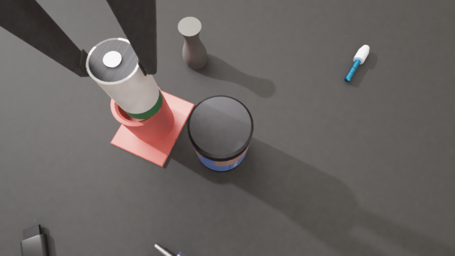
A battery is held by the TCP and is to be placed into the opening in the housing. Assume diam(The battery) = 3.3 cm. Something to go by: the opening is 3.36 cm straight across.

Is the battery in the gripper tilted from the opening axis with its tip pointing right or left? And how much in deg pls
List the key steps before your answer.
Tip at (142, 100)
50 mm back along its center line: (120, 69)
If it were straight, that would be at (120, 69)
The difference has a component of 0.0 px left
At about 1.54 px/mm, that's 0.0 / 1.54 = 0.0 mm
Its tail end leans asin(0.0 / 50) = 0° that way
=> 0 degrees

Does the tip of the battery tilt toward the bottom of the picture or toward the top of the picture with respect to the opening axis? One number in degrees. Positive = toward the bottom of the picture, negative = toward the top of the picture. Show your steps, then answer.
Tip at (142, 100)
50 mm back along its center line: (120, 69)
If it were straight, that would be at (120, 69)
The difference has a component of 0.0 px toward the bottom of the picture
At about 1.37 px/mm, that's 0.0 / 1.37 = 0.0 mm
Its tail end leans asin(0.0 / 50) = 0° that way
=> 0

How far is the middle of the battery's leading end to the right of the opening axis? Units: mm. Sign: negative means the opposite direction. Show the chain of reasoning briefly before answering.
Tip at (142, 100), opening at (137, 101)
Gap along the axis ≈ 1.3 mm
Pushed straight in, it lands at (143, 101)
Its miss has a component of 6.4 px right
Scale that way ≈ 1.2 px/mm
Offset = 6.4 / 1.2 = 5.3 mm
=> 5.3
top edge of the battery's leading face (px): (144, 83)
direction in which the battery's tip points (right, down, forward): [-0.01, 0.31, 0.95]
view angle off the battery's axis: 29 degrees
